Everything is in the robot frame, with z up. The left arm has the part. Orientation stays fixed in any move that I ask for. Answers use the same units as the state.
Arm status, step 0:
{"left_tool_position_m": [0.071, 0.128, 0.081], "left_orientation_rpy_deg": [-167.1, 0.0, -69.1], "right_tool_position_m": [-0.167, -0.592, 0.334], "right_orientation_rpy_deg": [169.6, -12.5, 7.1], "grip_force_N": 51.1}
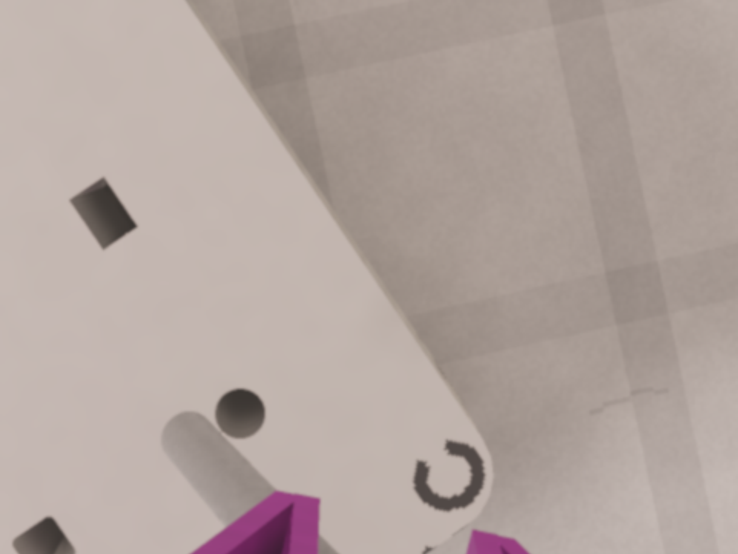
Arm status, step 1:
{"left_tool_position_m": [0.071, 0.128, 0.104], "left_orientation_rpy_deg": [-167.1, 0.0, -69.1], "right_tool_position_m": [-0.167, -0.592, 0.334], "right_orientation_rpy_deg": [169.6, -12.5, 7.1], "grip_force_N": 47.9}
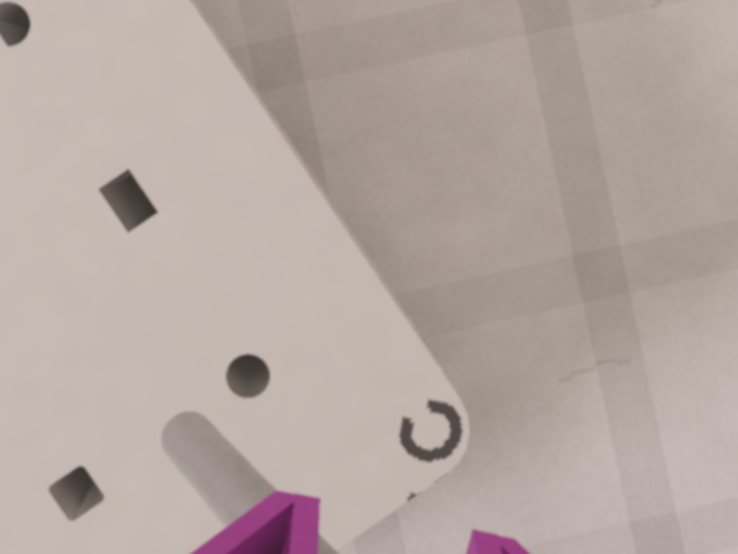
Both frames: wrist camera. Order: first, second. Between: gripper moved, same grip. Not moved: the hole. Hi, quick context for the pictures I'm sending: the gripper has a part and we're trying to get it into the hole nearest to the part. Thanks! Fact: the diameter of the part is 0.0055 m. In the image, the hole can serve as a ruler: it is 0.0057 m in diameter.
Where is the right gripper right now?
[-0.167, -0.592, 0.334]
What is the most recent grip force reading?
47.9 N
